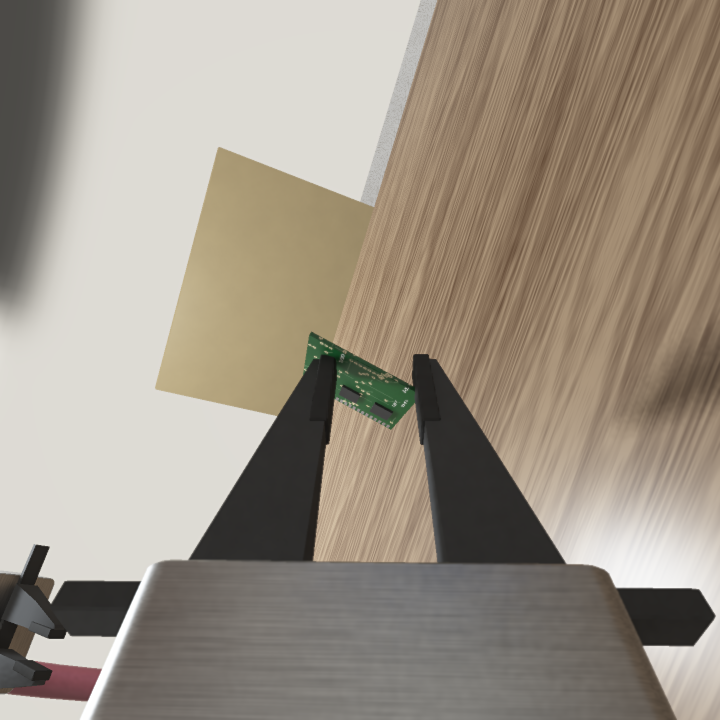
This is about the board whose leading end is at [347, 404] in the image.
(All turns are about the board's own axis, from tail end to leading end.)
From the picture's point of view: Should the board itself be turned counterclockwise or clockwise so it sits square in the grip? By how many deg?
Counterclockwise, 26.1°
